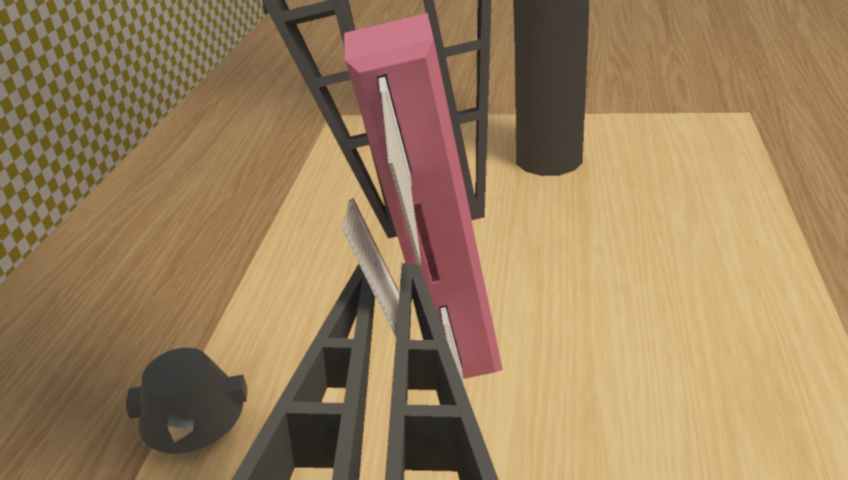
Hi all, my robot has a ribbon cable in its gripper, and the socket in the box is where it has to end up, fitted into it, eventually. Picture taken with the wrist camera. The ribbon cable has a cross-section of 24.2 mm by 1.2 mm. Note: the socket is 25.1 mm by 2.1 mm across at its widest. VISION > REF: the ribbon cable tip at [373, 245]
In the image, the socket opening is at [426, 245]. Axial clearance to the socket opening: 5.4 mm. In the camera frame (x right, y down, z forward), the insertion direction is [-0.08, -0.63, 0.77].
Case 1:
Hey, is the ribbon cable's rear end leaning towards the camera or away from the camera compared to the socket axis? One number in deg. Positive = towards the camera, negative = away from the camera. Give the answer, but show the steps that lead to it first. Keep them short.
Tip at [373, 245]
30 mm back along its center line: [372, 276]
If it were straight, that would be at [379, 336]
The difference has a component of 49.6 px towards the camera
At about 3.64 px/mm, that's 49.6 / 3.64 = 13.6 mm
Its rear end leans asin(13.6 / 30) = 27° that way, so its tip points away from the camera
=> 27
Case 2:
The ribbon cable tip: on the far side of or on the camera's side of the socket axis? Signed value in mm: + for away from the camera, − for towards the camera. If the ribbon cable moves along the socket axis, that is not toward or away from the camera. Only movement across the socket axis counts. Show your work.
Tip at [373, 245], socket at [426, 245]
Gap along the axis ≈ 5.4 mm
Pushed straight in, it lands at [373, 231]
Its miss has a component of 19.7 px towards the camera
Scale that way ≈ 3.23 px/mm
Offset = 19.7 / 3.23 = 6.1 mm
=> -6.1
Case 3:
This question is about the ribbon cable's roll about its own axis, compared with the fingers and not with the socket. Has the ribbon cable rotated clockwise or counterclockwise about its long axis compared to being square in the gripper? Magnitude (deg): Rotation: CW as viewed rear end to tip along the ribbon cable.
26 deg counterclockwise
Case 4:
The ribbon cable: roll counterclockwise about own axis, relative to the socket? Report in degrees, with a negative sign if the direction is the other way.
11
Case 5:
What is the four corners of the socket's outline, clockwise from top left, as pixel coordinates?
[411, 206], [420, 204], [440, 281], [432, 282]
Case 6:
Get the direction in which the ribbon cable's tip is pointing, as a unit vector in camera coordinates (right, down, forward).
[-0.05, -0.21, 0.98]
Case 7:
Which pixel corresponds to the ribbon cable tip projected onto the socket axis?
[428, 259]
